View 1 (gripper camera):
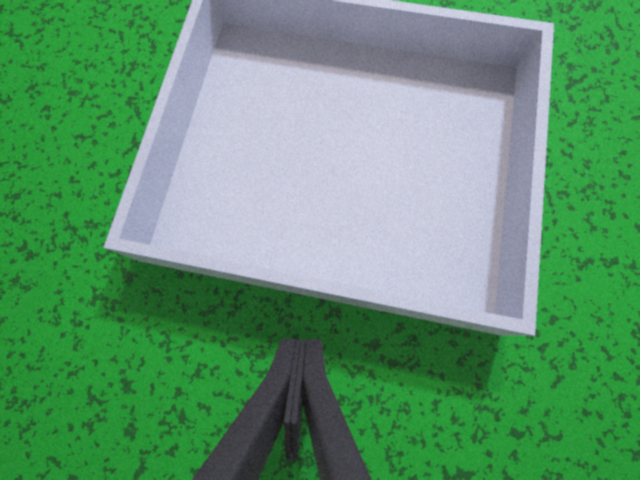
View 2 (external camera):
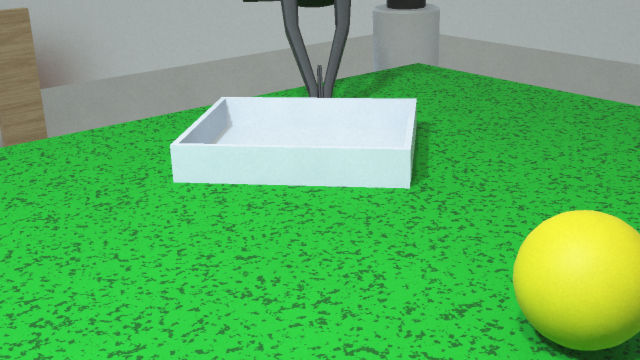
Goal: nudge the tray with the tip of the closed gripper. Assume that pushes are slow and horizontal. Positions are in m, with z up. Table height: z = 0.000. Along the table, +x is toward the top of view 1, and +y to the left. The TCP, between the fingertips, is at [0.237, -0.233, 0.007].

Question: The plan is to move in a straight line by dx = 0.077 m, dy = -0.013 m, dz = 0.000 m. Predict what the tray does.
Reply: It slides along with almost no turn.

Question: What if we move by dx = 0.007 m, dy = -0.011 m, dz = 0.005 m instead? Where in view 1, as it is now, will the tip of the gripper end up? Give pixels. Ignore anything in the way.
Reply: [332, 333]
